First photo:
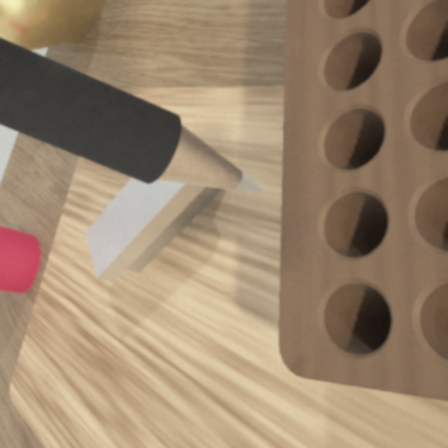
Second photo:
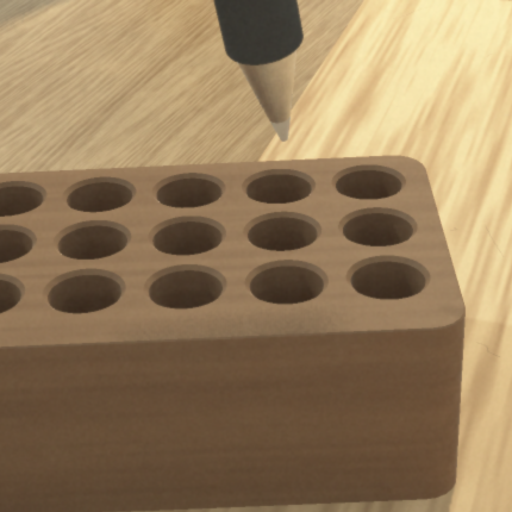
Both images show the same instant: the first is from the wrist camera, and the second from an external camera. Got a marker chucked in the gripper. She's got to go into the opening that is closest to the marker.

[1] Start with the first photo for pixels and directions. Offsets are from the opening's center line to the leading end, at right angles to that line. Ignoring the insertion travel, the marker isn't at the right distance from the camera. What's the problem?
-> It's too close to the camera.
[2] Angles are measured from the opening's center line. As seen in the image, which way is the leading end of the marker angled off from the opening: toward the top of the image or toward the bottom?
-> bottom
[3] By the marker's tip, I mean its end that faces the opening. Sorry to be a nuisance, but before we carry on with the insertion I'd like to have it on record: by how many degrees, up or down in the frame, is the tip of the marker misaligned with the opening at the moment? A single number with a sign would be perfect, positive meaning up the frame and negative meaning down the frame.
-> -3.2°
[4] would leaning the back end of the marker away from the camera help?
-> no
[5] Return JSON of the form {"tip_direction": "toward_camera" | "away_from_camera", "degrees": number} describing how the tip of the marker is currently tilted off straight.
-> {"tip_direction": "toward_camera", "degrees": 13.6}
